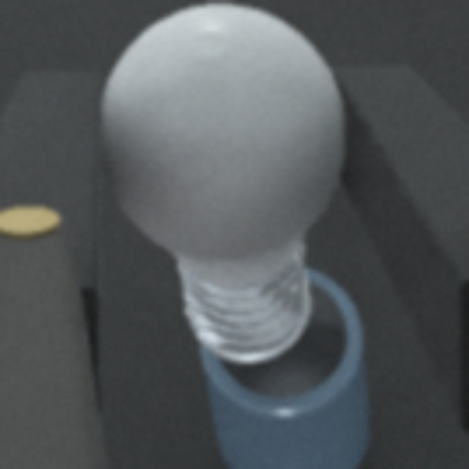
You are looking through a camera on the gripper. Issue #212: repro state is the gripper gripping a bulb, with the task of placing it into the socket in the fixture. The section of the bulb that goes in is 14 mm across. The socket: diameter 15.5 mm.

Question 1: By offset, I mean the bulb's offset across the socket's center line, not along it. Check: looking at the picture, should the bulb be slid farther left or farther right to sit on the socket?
Farther right
